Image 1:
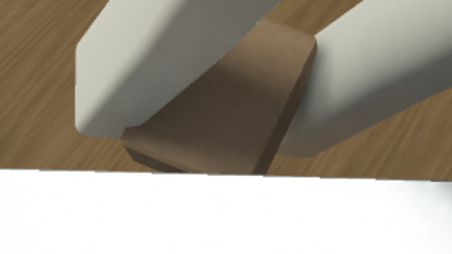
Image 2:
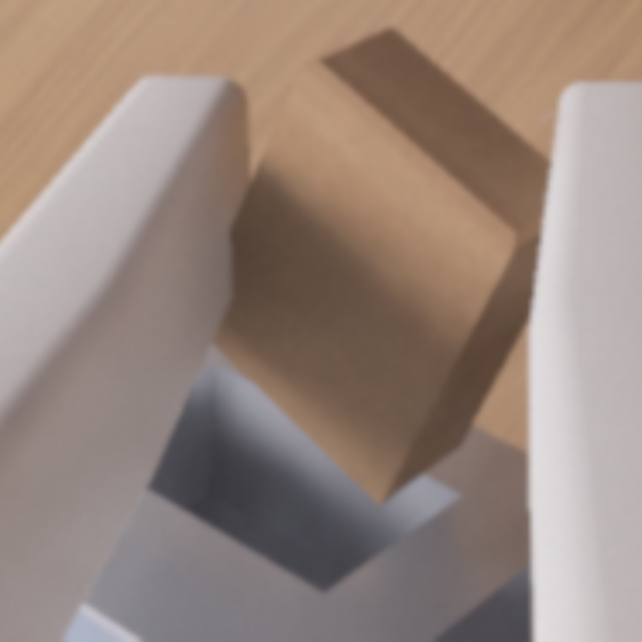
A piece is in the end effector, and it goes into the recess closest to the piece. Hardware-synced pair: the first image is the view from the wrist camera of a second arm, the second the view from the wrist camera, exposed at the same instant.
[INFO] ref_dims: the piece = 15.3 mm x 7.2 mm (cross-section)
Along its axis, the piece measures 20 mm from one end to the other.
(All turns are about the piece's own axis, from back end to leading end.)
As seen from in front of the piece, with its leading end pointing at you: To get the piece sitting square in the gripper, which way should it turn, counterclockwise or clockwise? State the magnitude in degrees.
Clockwise, 35 degrees
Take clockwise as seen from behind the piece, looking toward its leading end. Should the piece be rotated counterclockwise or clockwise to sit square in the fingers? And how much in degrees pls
Counterclockwise, 35 degrees
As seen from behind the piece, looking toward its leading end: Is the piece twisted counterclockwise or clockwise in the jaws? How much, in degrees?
Clockwise, 35 degrees
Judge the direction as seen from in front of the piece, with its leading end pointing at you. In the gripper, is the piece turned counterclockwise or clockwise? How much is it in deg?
Counterclockwise, 35 degrees
